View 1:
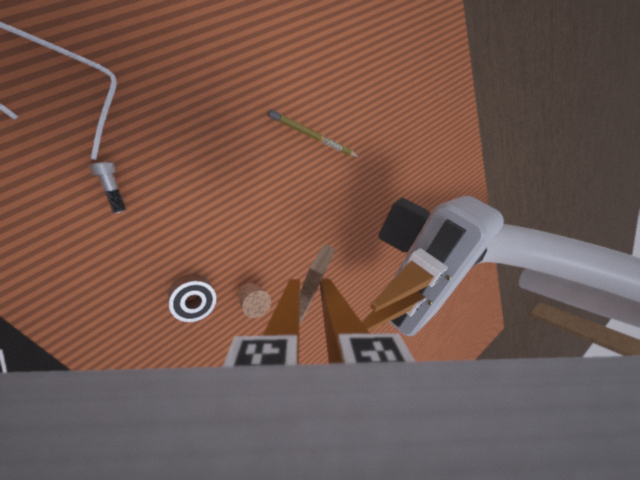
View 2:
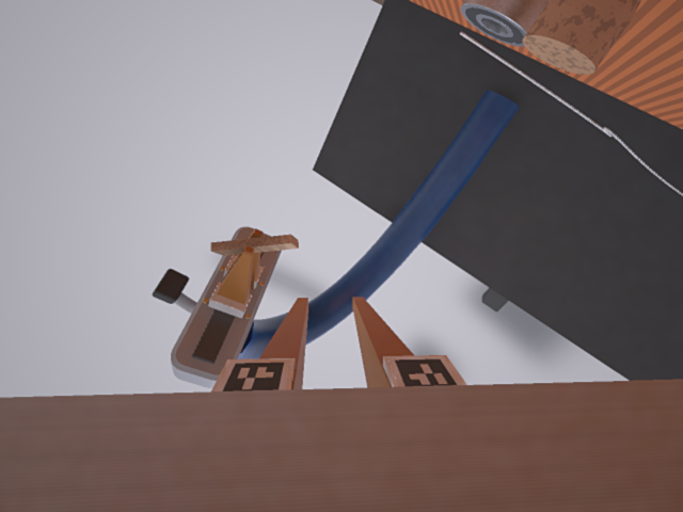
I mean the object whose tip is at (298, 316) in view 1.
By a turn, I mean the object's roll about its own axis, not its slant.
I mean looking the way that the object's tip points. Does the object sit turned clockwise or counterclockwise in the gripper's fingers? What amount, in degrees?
Clockwise, 26°
